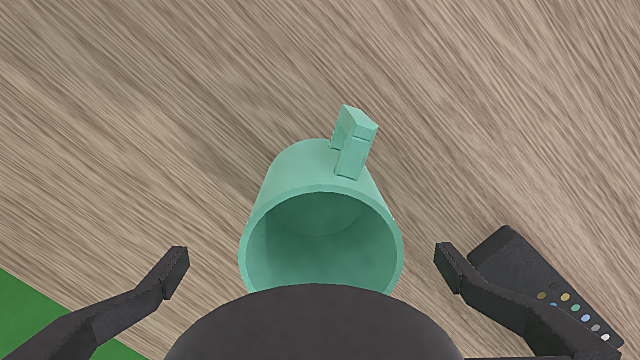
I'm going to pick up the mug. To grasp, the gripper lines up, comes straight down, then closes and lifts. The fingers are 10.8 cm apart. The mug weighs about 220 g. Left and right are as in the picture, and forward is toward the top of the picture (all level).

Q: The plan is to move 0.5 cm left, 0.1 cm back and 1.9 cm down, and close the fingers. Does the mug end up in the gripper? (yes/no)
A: yes

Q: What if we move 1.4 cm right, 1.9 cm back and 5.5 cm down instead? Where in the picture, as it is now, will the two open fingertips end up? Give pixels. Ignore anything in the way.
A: (247, 230) and (420, 228)

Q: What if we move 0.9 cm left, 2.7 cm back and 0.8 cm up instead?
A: (170, 318) and (413, 313)

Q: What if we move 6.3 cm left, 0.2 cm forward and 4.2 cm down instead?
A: (100, 210) and (296, 208)
